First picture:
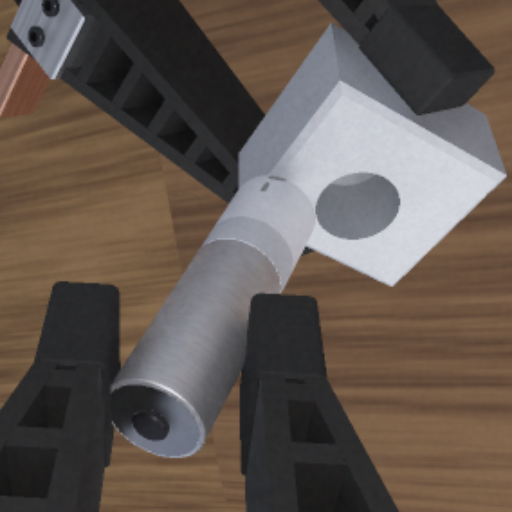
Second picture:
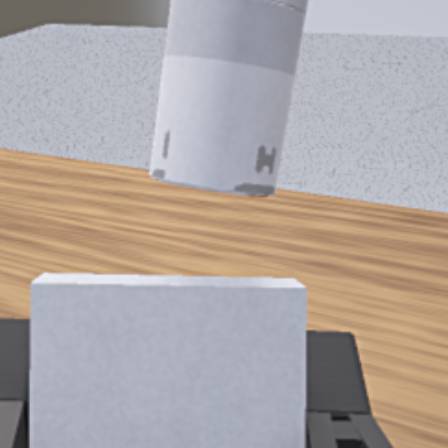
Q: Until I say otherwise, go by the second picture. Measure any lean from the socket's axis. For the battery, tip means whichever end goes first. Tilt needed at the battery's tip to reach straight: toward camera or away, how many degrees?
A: Toward, 19°
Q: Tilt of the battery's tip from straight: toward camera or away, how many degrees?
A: Away, 19°
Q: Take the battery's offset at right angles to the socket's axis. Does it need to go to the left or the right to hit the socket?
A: left
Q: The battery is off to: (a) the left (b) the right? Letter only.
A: b
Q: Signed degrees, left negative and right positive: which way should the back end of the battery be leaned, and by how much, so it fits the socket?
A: -8°
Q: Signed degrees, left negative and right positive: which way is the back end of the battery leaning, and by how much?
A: +8°
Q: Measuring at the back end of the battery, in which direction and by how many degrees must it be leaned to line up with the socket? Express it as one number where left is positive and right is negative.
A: +8°
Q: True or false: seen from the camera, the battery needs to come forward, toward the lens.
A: False
